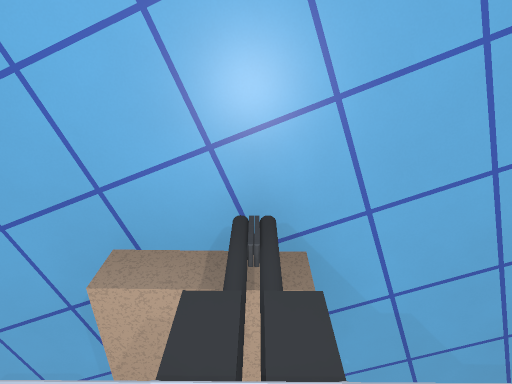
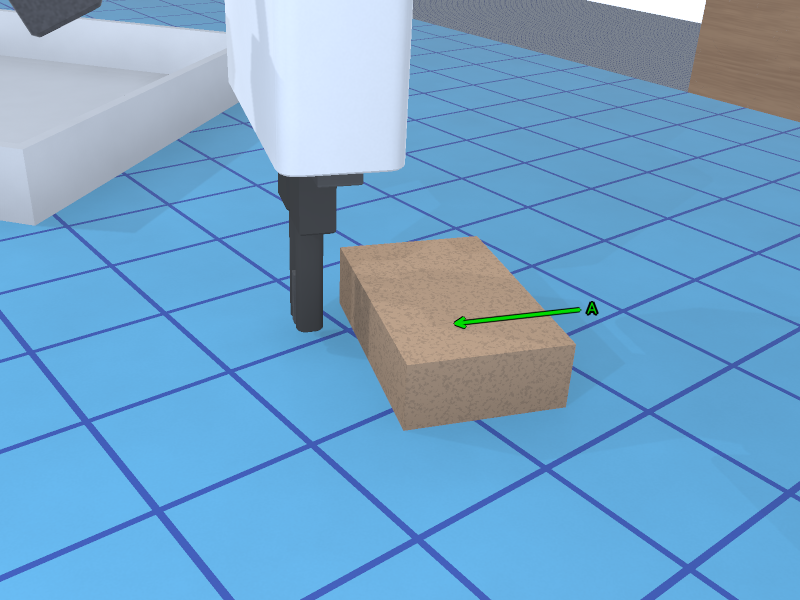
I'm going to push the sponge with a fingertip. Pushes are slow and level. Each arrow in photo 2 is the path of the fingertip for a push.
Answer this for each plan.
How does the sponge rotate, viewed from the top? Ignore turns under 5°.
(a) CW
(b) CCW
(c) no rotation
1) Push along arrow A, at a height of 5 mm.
b
